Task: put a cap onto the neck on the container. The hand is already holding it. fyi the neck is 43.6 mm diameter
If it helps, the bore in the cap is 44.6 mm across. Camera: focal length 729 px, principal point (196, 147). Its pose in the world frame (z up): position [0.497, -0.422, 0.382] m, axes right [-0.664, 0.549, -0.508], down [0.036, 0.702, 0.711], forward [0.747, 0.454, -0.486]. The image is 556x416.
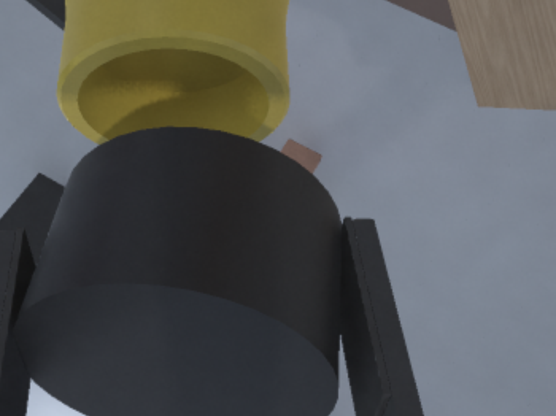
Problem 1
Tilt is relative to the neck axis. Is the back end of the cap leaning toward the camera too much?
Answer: Yes

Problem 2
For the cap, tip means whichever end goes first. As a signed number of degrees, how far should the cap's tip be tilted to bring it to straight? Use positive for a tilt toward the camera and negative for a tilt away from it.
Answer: +13°

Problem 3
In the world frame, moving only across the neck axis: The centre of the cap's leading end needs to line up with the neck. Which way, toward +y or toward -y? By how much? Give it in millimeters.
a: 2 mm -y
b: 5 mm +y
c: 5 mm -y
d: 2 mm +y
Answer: c

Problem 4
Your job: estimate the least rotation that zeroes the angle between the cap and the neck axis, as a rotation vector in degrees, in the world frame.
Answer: [-14, 1, -6]

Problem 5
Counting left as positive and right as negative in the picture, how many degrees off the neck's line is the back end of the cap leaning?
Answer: 8°

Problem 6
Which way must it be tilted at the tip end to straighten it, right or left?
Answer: left

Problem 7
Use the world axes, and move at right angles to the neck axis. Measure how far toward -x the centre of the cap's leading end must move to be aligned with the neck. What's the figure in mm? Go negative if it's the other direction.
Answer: -1

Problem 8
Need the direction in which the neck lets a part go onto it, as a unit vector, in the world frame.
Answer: [0.34, -0.37, -0.87]

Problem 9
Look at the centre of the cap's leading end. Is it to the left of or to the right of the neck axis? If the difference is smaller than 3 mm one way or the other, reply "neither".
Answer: Right

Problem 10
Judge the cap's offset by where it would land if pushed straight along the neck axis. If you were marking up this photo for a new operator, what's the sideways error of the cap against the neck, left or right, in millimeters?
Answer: Right, 5 mm

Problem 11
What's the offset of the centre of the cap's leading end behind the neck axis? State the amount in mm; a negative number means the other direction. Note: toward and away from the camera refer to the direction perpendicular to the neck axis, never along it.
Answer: 3

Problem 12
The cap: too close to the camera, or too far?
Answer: Too far
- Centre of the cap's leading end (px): (200, 225)
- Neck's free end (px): (173, 107)
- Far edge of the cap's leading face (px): (193, 298)
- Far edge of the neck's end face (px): (173, 162)
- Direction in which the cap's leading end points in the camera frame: [0.15, -0.71, 0.68]
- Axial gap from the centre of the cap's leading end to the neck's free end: 22 mm
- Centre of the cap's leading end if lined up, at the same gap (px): (169, 216)
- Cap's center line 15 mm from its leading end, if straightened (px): (199, 308)
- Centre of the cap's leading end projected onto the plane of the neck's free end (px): (202, 117)
